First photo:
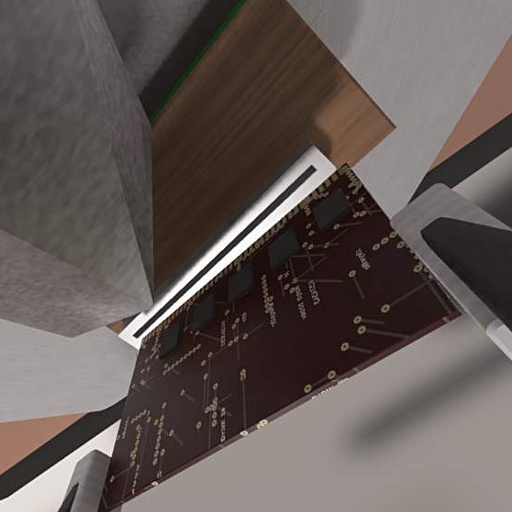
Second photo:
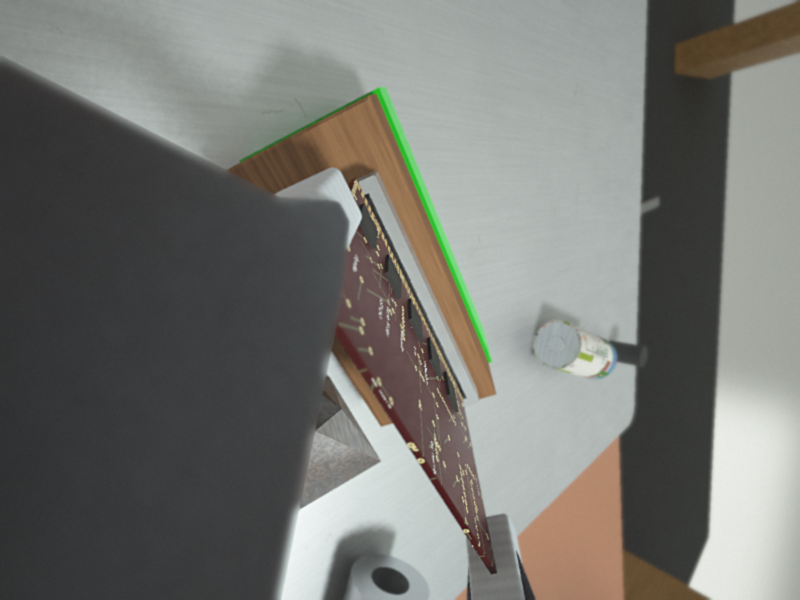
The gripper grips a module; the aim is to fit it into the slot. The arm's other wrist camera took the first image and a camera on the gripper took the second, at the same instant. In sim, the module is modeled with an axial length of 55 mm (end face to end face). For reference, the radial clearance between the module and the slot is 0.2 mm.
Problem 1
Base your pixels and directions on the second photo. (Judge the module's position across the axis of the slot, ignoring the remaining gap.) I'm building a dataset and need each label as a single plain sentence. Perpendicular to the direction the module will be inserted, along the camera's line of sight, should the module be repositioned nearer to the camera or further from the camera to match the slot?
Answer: It should be repositioned further from the camera.

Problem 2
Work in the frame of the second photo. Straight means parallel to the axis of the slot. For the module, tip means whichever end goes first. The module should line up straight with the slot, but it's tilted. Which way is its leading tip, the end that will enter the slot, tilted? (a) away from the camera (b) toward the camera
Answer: b

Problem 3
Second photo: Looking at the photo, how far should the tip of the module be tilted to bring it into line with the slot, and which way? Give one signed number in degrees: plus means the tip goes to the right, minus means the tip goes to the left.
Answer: 3°

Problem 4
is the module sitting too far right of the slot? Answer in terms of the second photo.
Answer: no
